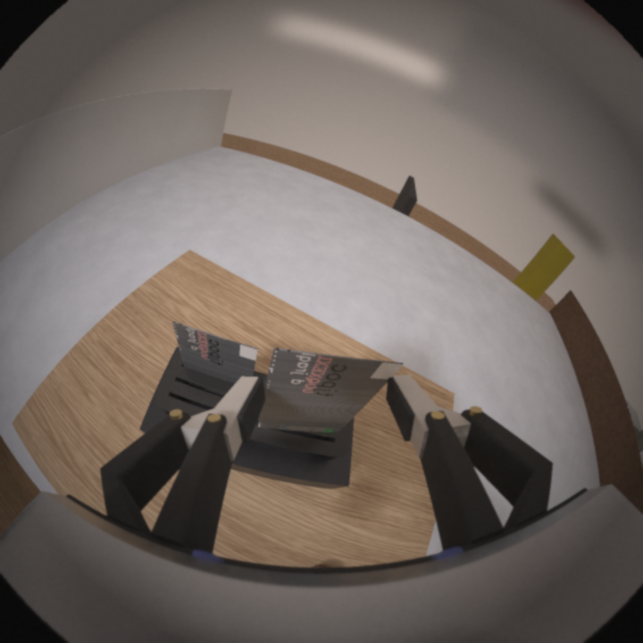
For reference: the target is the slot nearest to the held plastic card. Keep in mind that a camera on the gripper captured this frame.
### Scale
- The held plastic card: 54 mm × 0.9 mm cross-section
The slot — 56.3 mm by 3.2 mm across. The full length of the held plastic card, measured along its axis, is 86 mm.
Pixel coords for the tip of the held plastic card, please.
(299, 430)
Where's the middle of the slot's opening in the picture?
(296, 432)
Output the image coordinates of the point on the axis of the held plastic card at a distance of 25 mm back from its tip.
(307, 416)
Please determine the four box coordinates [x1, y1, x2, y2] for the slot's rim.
[256, 420, 335, 442]
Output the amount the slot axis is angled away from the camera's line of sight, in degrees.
19
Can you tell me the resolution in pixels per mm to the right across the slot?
1.4
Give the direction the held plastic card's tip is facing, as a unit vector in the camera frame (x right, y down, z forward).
[-0.29, 0.67, 0.69]
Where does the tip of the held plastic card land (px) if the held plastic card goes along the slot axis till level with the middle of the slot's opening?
(295, 434)
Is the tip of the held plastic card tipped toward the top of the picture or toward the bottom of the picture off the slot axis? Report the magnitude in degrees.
3° down
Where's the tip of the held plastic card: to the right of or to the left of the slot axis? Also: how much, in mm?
0.9 mm left
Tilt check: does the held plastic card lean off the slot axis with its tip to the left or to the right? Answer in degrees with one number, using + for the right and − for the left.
2
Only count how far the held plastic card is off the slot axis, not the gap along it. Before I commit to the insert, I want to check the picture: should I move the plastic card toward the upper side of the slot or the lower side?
Move it toward the upper side in the picture.
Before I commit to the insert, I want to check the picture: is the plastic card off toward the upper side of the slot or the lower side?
It's off toward the lower side in the picture.
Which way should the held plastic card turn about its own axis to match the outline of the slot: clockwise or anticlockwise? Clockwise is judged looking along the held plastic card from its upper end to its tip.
clockwise
